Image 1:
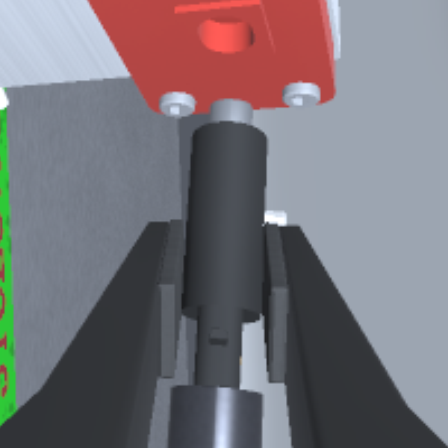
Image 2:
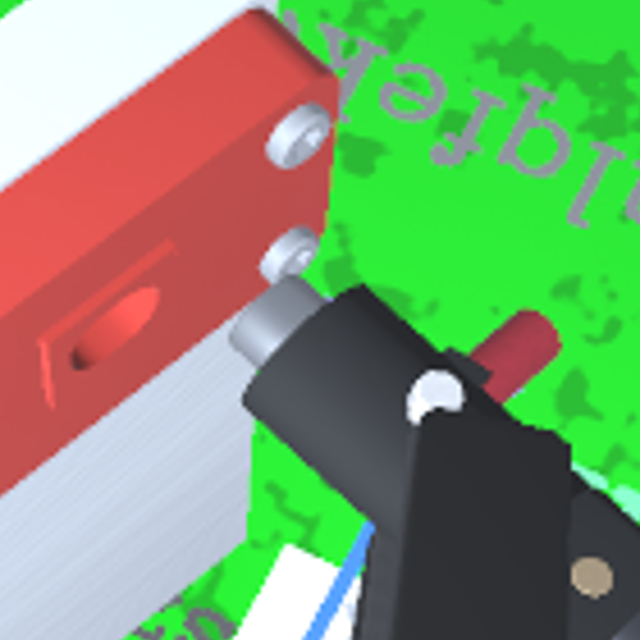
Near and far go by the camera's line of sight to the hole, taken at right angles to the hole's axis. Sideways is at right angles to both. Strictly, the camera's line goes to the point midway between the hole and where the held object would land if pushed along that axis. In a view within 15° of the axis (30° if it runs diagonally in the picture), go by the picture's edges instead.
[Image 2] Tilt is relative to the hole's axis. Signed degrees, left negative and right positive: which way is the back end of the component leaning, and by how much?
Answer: +3.1°

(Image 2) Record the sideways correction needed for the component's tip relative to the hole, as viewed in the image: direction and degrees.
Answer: Right, 3.1°

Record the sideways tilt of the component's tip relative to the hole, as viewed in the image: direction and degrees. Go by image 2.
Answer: Left, 3.1°

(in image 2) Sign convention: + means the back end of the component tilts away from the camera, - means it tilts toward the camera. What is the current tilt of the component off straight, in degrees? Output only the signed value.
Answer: +4.0

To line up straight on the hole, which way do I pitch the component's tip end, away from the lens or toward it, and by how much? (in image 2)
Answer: Away from the lens, 4.0°

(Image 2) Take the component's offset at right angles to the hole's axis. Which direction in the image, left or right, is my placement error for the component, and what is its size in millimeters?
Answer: Right, 10.5 mm

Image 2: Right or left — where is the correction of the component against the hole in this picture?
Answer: Left

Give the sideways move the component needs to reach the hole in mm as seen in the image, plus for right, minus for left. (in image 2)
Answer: -10.5 mm

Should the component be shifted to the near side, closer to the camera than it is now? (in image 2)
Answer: Yes

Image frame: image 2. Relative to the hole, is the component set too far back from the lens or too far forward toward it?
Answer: Too far back from the lens, 5.1 mm.

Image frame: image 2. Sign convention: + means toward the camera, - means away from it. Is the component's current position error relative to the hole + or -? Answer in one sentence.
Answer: The error is -.
